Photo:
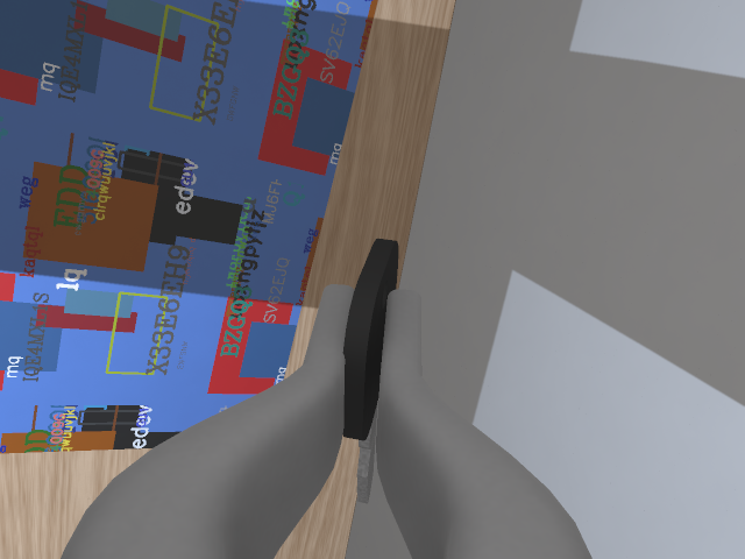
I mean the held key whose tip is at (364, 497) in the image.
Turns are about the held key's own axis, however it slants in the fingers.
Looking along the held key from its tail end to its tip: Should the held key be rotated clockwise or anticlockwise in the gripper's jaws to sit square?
anticlockwise
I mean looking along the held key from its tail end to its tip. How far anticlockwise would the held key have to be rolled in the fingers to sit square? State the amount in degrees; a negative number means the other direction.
7
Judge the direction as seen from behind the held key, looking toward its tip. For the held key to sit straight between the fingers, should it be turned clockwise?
no
